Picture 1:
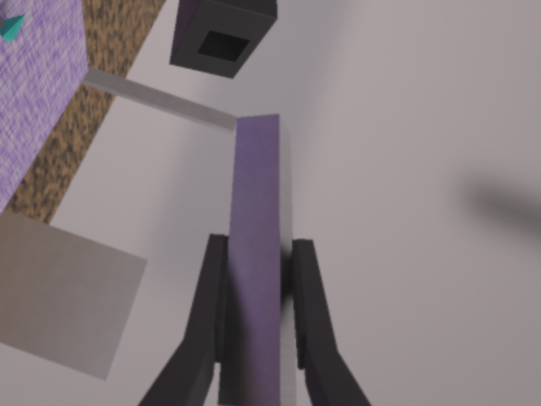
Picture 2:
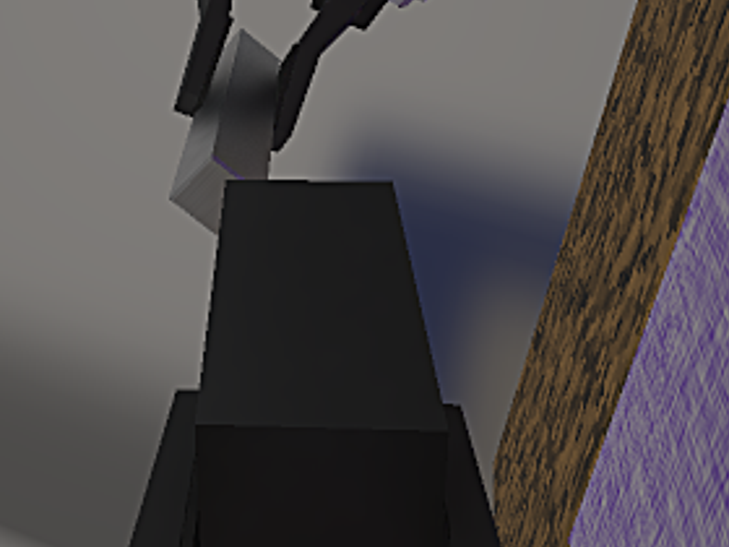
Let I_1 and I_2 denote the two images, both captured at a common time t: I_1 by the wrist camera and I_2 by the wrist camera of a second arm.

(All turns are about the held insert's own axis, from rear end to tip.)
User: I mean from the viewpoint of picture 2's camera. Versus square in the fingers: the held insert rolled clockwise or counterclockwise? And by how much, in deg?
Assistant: 17° clockwise
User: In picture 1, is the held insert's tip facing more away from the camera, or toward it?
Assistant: Away
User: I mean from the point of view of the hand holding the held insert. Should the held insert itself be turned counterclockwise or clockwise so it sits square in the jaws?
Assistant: Clockwise
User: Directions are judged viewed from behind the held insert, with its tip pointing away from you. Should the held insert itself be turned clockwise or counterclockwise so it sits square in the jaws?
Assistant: Clockwise
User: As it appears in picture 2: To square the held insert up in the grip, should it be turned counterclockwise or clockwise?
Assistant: Counterclockwise
